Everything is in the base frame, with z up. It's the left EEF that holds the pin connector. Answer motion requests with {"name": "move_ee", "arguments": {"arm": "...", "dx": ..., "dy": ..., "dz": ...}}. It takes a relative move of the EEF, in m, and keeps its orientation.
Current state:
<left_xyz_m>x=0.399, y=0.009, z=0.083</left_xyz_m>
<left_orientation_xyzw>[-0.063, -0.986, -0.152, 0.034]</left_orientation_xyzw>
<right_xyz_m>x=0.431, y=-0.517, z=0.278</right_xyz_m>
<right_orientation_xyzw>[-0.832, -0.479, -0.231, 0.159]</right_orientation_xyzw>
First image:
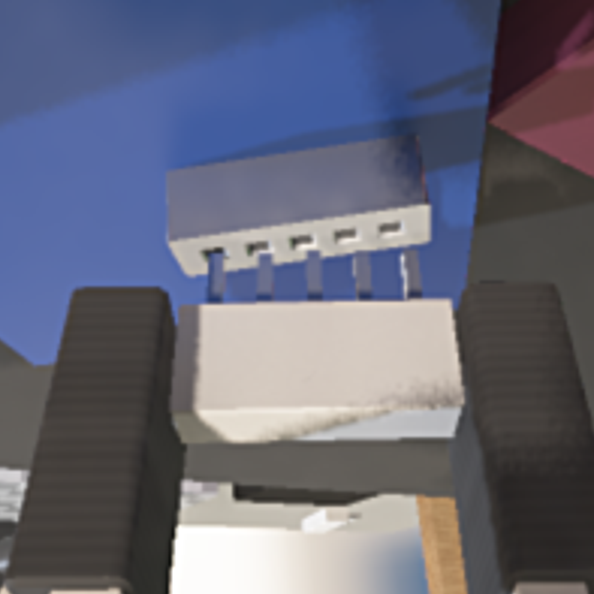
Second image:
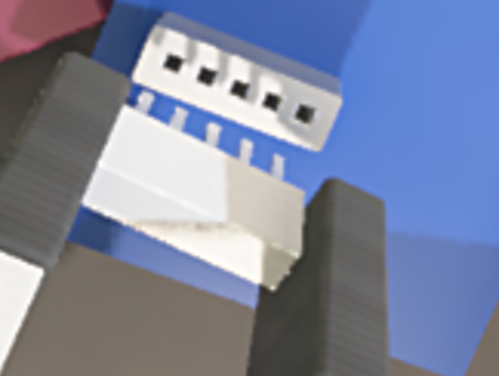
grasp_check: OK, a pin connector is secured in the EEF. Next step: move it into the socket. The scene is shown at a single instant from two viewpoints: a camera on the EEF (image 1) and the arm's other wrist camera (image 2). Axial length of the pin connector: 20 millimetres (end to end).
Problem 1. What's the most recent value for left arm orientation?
[-0.063, -0.986, -0.152, 0.034]
